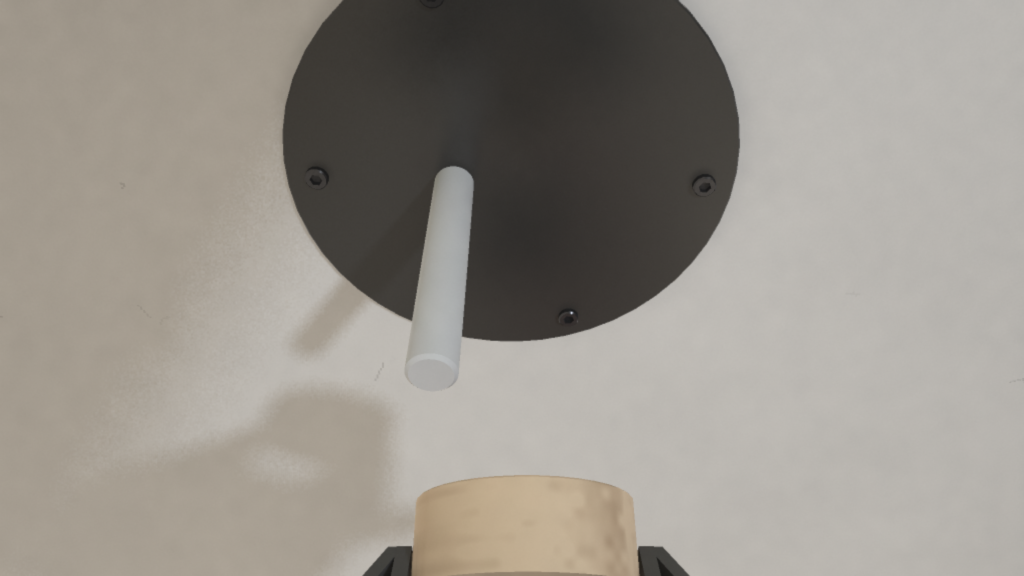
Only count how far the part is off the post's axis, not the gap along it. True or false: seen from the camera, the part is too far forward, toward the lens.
False
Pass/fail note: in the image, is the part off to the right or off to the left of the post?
Off to the right
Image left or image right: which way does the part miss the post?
Image right
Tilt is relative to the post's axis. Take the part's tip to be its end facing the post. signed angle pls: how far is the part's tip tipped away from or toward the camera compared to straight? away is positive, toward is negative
-21°
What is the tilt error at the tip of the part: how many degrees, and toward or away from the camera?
21° toward the camera
